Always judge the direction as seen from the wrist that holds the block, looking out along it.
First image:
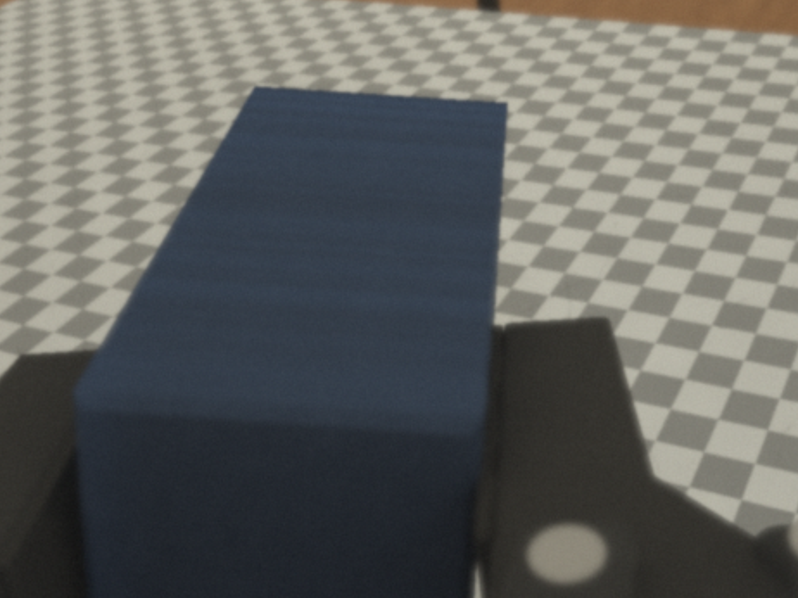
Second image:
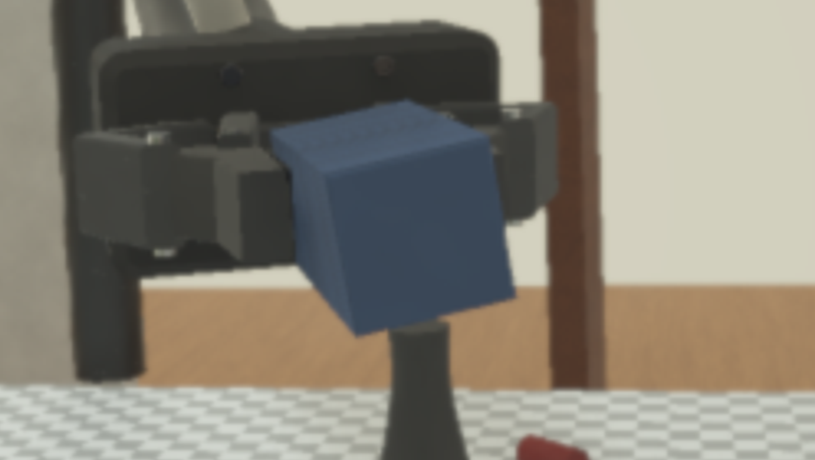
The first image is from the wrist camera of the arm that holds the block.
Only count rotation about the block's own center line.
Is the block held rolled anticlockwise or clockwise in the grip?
clockwise
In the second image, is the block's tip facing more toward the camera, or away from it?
toward
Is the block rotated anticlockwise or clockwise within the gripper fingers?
clockwise
